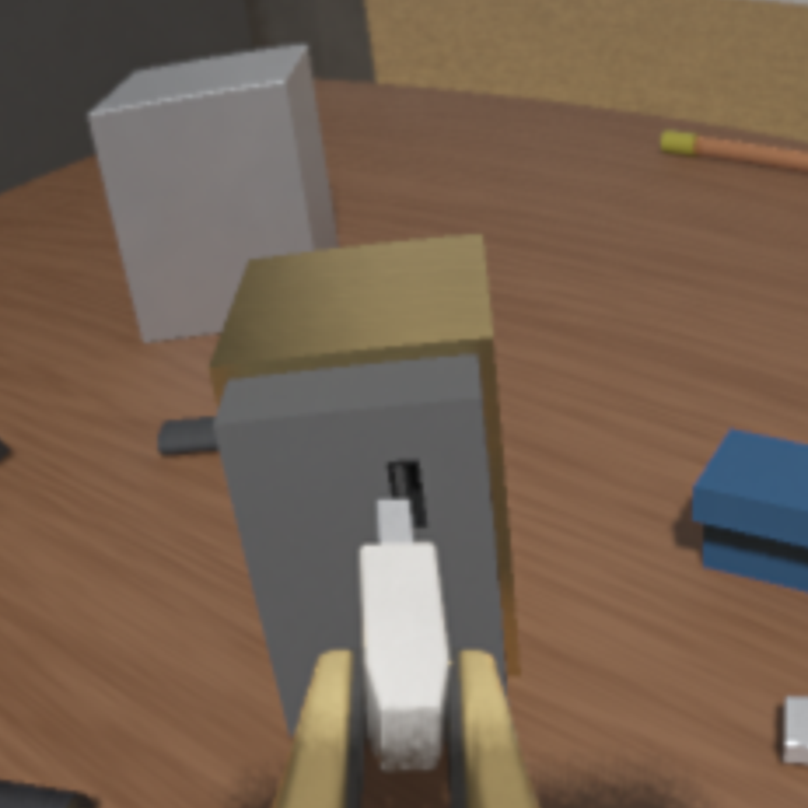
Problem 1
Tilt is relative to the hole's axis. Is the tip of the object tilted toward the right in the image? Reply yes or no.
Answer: no
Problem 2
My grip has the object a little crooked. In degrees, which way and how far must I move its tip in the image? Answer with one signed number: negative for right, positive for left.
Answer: -5°
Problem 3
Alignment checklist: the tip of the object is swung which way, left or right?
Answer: left
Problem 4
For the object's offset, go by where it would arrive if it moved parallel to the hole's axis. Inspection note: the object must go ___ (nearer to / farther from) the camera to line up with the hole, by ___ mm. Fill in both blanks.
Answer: Farther from, 2 mm
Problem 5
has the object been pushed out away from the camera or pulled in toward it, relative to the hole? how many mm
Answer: pulled in toward the camera, 2 mm
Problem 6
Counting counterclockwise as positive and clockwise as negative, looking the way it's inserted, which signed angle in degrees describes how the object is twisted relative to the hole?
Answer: -7°
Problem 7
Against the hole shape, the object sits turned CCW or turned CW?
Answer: CW
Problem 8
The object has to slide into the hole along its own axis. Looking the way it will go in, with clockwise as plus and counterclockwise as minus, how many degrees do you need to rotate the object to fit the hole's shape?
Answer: -7°
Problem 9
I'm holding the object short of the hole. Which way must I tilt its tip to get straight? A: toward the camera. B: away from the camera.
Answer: B
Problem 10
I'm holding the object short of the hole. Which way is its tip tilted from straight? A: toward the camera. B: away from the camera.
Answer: A
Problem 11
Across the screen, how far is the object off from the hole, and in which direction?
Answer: 2 mm to the left
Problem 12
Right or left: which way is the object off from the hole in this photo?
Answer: It's off to the left.
